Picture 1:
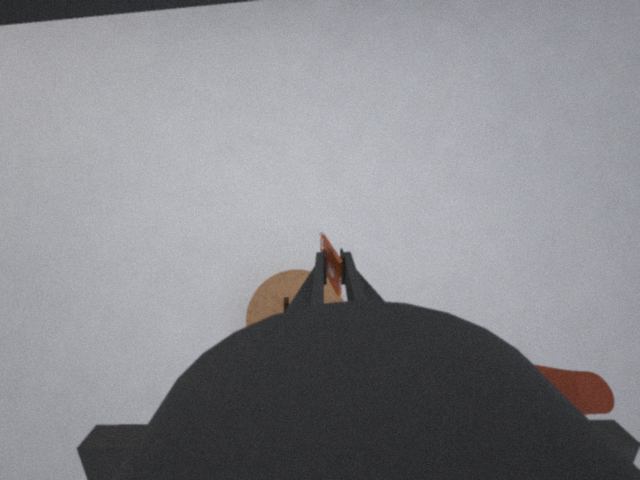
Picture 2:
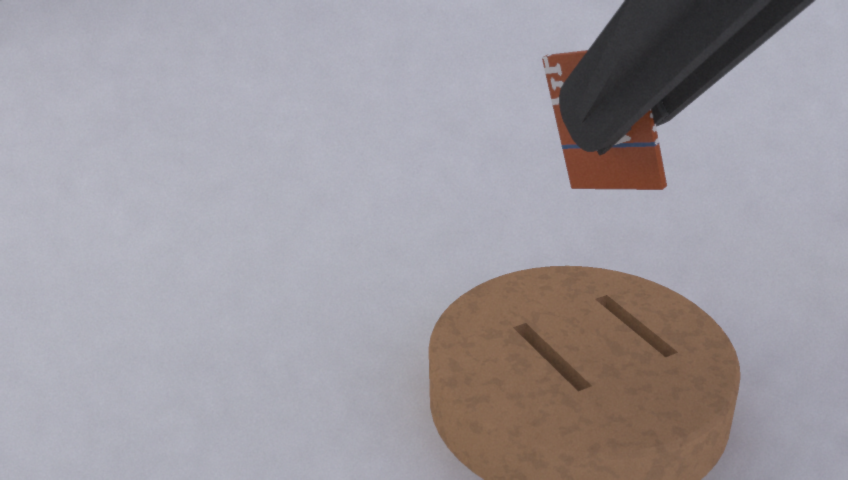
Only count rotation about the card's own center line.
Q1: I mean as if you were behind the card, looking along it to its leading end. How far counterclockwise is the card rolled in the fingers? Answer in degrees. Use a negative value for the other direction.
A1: 24.7
